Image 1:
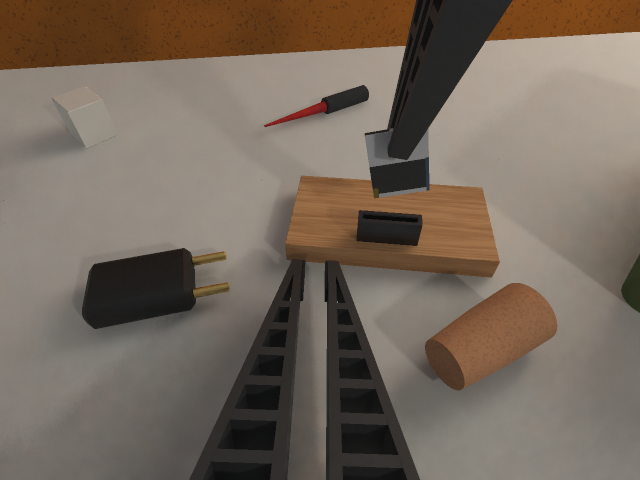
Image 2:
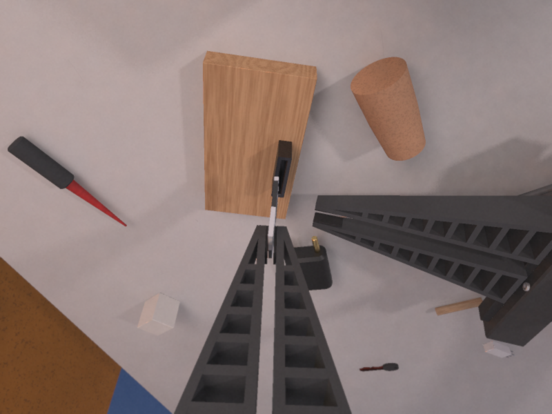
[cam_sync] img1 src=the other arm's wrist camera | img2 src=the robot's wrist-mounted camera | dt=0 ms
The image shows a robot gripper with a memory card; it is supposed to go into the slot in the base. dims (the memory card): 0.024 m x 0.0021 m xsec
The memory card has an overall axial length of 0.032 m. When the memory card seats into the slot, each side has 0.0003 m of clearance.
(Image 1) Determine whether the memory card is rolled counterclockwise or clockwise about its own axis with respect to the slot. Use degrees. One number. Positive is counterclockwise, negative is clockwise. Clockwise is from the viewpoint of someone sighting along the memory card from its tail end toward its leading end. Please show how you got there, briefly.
Across its leading end, its midline runs from (373, 197) to (429, 189)
Matched to the slot, that would run from (373, 195) to (429, 190)
So it's rolled about 6° counterclockwise
=> 6

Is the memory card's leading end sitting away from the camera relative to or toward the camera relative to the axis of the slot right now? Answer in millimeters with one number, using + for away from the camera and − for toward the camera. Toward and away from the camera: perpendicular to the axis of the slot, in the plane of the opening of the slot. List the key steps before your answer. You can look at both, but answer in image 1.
Image 1: leading end at (401, 193), slot at (390, 217)
Image 2: leading end at (276, 190), slot at (281, 178)
Let g be the gap along the axis, d the offset away from image 1's camera, and s the offset to the right in image 1
s ≈ 3.0 mm
In image 1 it looks 11.4 mm out along the axis: 0.72 g + 0.69 d - 0.01 s = 11.4
In image 2 it looks -2.2 mm across the axis (right is positive): -0.97 d + 0.23 s = -2.2
Solving: g = 13.0 mm, d = 3.0 mm
=> 3.0

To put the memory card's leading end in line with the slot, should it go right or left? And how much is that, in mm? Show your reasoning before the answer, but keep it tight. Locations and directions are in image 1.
Leading end at (401, 193), slot at (390, 217)
Gap along the axis ≈ 13.0 mm
Pushed straight in, it lands at (397, 214)
Its miss has a component of 6.5 px right
Scale that way ≈ 2.2 px/mm
Offset = 6.5 / 2.2 = 3.0 mm
=> left, 3.0 mm

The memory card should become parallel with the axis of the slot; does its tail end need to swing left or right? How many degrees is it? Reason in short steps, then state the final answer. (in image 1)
Leading end at (401, 193)
10 mm back along its center line: (399, 175)
If it were straight, that would be at (404, 175)
The difference has a component of 4.9 px left
At about 2.41 px/mm, that's 4.9 / 2.41 = 2.0 mm
Its tail end leans asin(2.0 / 10) = 12° that way, so its leading end points right
=> right, 12°
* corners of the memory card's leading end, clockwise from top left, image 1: (373, 195), (428, 187), (429, 190), (374, 198)
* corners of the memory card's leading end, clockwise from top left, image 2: (274, 176), (278, 176), (277, 203), (273, 202)
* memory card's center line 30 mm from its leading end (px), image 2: (270, 244)
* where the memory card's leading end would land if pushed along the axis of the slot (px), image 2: (277, 173)

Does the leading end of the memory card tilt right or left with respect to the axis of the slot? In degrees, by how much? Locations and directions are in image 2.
right, 2°

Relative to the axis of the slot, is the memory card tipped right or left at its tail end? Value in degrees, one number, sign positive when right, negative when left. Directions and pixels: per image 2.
-2
